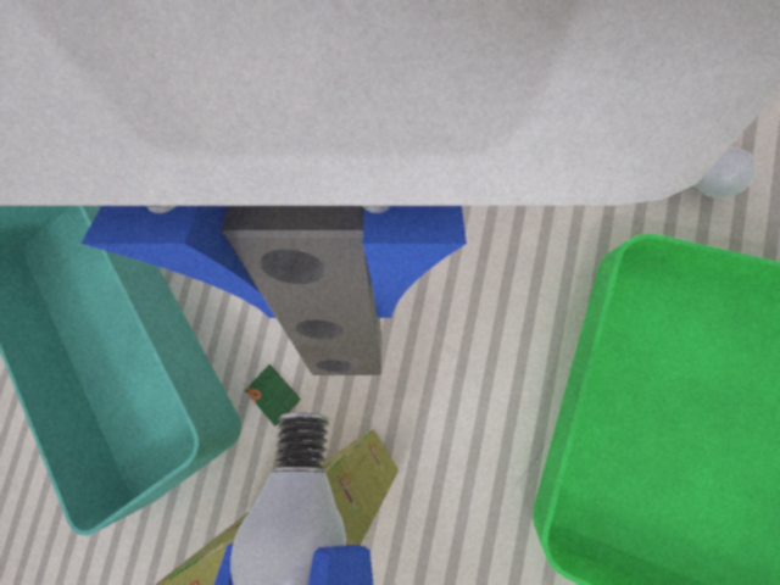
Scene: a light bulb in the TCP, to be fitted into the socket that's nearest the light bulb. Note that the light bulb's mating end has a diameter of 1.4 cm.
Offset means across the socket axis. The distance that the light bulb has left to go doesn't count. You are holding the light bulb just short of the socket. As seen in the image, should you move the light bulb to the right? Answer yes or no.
Yes
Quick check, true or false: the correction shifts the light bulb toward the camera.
True
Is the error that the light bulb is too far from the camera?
Yes
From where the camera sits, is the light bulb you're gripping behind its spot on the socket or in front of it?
Behind
